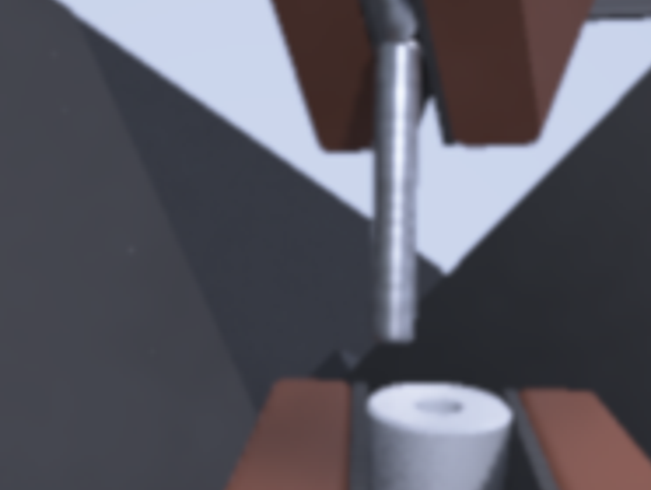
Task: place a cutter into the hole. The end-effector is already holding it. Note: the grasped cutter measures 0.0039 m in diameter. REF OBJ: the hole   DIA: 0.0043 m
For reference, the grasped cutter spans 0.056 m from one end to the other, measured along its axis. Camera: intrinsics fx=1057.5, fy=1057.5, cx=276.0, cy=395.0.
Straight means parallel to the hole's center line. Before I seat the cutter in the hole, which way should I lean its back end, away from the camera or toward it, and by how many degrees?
Toward the camera, by 12 degrees.

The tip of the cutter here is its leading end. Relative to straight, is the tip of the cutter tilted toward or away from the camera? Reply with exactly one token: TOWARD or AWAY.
TOWARD

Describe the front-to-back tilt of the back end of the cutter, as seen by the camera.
Leaning away from the camera

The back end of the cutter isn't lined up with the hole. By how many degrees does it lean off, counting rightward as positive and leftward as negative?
-2°

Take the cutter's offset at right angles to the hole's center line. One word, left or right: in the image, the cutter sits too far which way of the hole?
left

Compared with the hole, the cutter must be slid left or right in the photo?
Right

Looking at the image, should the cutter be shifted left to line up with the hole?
No

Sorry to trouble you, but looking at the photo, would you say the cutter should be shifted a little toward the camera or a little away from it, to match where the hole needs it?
away
